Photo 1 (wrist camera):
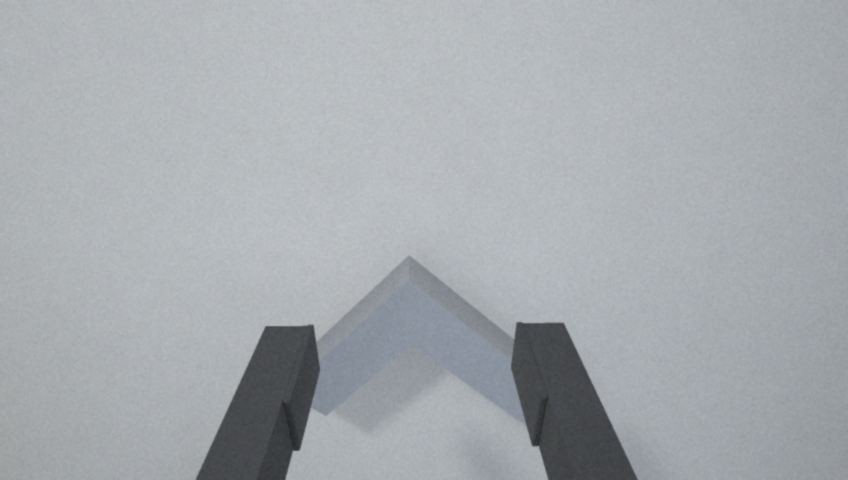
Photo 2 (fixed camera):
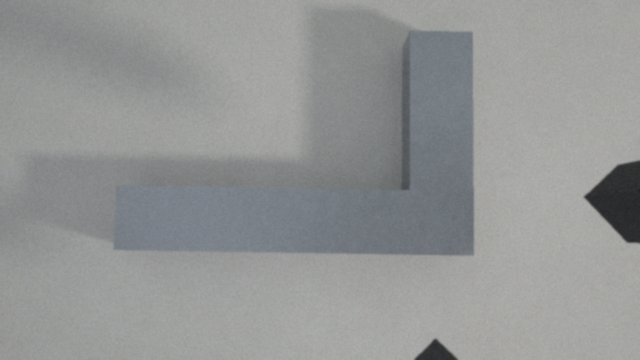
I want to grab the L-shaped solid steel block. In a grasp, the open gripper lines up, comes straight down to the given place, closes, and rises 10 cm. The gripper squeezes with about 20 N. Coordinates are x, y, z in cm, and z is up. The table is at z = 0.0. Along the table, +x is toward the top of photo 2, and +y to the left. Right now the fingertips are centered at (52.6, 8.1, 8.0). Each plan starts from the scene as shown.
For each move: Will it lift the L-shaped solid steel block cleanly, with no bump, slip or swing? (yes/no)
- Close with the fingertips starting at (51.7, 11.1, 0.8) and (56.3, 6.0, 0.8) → no
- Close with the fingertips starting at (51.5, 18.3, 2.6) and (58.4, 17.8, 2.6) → no
